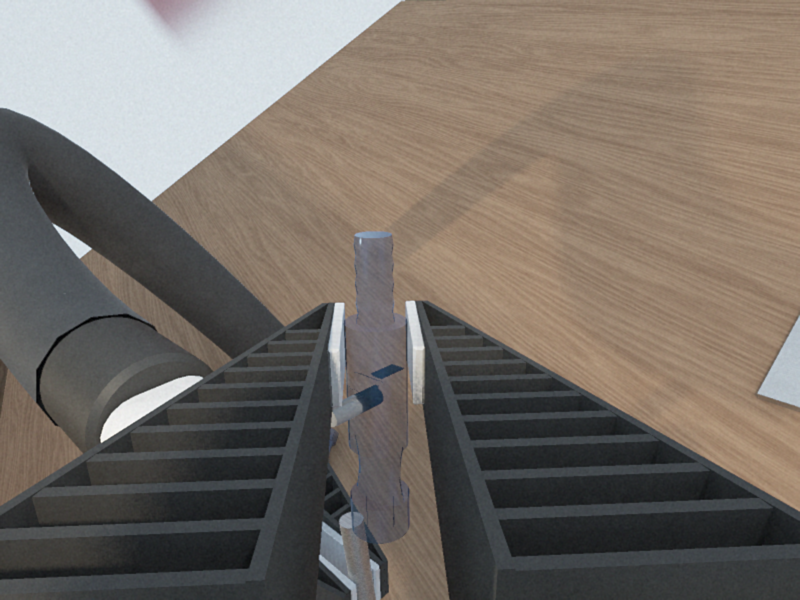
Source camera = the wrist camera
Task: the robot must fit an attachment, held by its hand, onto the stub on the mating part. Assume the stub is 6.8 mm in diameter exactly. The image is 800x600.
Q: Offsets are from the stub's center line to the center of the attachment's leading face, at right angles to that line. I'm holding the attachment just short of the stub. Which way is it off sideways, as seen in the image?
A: Right.

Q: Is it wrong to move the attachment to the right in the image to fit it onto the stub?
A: Yes

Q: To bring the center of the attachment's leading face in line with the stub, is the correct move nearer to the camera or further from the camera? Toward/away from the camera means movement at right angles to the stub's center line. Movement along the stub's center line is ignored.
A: further

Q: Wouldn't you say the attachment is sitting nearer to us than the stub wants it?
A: Yes

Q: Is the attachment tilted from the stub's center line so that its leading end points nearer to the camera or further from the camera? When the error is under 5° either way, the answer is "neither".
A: neither

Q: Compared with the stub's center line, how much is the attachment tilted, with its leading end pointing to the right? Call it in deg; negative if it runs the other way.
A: -6

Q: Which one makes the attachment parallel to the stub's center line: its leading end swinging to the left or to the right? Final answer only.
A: right

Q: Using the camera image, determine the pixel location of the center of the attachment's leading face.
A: (380, 524)

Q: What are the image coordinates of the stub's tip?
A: (351, 519)

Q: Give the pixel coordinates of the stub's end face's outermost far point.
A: (350, 512)

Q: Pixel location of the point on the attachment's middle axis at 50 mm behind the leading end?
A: (376, 352)

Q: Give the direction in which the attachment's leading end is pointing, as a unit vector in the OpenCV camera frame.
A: [0.01, 0.96, 0.29]

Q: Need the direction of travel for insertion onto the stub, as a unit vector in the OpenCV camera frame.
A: [0.11, 0.94, 0.31]

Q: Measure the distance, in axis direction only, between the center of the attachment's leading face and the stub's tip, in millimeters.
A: 2.2 mm

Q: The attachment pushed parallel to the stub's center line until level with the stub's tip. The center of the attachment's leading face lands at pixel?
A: (381, 531)

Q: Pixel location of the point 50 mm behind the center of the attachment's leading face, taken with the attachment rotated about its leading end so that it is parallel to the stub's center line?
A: (355, 355)
